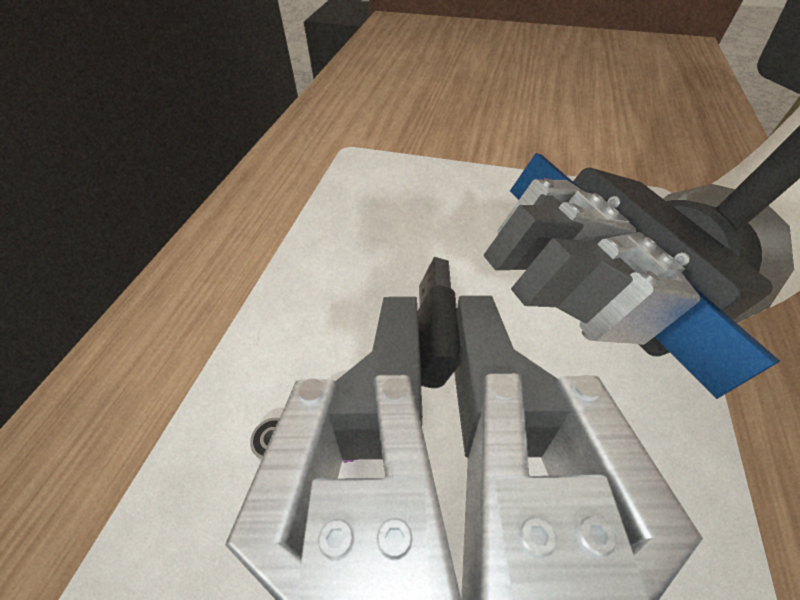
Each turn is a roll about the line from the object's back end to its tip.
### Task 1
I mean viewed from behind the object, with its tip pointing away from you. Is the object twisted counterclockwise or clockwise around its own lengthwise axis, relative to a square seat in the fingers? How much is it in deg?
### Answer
clockwise, 19 degrees
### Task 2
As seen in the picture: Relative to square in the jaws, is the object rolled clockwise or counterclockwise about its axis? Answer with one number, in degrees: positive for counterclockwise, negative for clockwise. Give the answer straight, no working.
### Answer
-19
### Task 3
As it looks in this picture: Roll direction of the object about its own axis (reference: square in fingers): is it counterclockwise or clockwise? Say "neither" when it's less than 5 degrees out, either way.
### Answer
clockwise
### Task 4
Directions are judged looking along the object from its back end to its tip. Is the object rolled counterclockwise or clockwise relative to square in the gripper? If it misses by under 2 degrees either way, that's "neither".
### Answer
clockwise
